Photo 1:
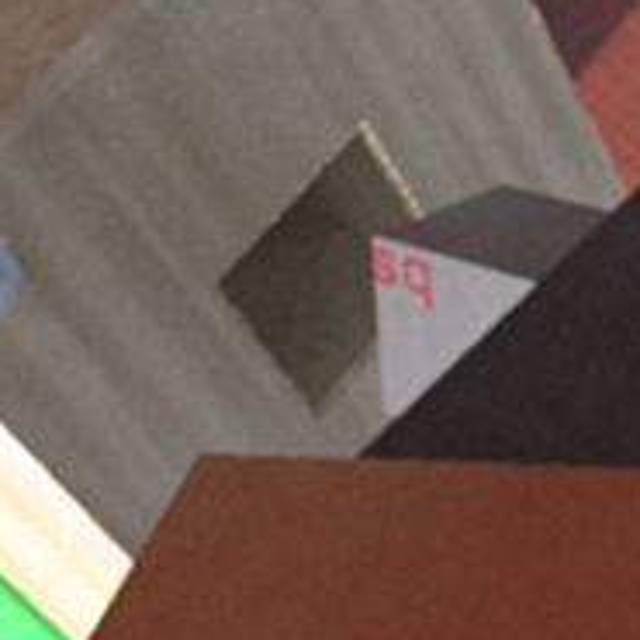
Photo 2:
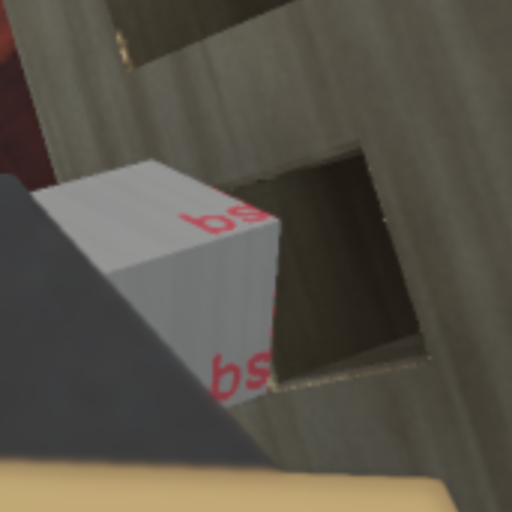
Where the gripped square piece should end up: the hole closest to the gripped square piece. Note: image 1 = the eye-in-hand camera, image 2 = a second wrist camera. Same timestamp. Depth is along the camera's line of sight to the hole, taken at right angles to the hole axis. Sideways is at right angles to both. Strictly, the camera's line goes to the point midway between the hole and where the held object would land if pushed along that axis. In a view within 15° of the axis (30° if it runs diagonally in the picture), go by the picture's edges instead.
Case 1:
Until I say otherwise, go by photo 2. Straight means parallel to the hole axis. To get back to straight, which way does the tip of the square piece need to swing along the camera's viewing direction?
Away from the camera
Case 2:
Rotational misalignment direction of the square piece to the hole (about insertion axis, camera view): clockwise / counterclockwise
clockwise
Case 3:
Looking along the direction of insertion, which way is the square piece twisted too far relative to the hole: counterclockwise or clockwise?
clockwise
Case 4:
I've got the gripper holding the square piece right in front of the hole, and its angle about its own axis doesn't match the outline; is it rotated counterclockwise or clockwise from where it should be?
It's rotated 31.2° clockwise from where it should be.
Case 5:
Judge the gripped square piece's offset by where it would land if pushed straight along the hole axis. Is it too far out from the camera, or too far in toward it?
Too far out from the camera, 2.4 mm.
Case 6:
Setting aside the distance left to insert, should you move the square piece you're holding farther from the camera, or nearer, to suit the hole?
Nearer
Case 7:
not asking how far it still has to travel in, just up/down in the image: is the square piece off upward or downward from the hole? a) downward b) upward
b
